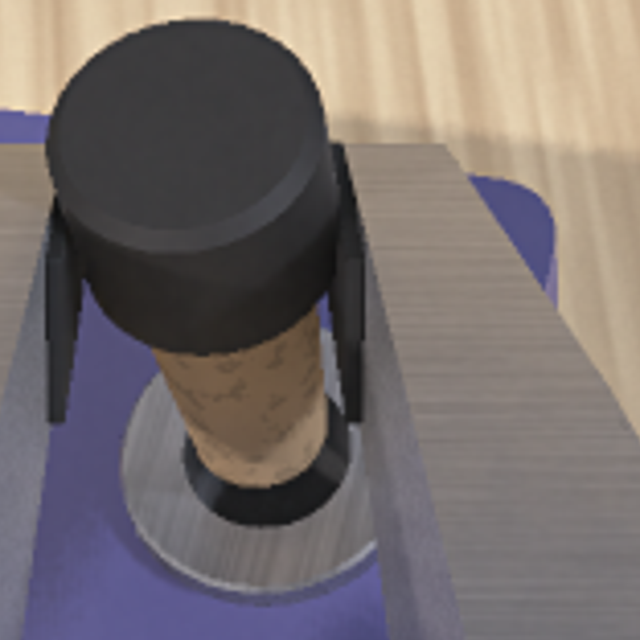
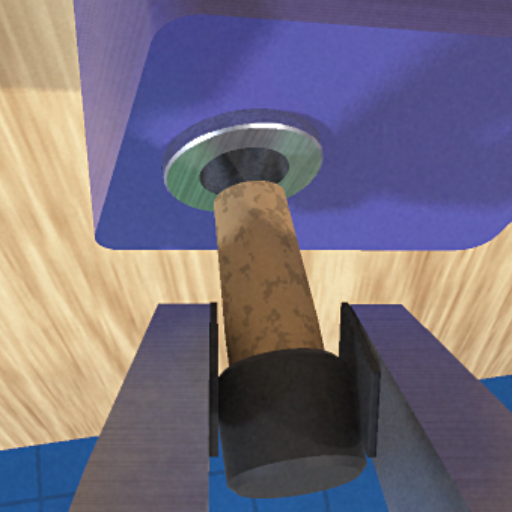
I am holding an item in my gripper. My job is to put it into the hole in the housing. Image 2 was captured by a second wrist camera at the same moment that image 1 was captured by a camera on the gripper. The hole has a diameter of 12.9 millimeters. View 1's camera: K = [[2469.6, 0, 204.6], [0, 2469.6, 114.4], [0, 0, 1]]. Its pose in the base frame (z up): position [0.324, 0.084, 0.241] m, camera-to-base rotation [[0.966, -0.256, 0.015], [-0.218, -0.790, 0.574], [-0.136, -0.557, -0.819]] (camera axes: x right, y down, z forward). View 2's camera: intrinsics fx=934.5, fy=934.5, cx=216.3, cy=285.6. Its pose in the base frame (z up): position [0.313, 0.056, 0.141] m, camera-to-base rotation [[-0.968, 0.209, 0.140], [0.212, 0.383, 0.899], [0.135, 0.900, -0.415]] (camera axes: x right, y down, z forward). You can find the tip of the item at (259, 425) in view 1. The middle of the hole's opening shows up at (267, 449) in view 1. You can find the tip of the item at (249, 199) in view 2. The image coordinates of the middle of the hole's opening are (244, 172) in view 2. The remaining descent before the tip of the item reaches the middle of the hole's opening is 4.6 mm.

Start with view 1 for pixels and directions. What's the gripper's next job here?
It's lined up and straight, so push it straight in.
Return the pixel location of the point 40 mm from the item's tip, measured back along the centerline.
(182, 124)
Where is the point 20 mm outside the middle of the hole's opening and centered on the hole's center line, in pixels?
(233, 321)
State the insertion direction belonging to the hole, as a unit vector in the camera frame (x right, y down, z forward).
[0.14, 0.56, 0.82]
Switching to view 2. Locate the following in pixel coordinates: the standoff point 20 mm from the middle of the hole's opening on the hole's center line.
(266, 300)
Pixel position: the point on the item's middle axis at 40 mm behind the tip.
(298, 481)
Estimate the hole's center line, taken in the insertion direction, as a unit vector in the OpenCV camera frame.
[-0.13, -0.90, 0.42]
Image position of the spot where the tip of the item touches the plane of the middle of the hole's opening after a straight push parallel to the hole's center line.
(244, 172)
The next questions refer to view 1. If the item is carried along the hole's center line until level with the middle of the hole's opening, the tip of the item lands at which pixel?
(266, 452)
